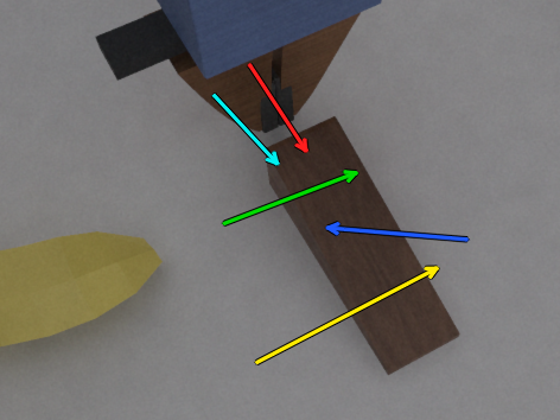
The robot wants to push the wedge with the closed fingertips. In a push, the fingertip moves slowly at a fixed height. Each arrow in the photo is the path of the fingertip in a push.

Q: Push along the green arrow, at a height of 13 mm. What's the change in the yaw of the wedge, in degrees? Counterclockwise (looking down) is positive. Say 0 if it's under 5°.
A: -43
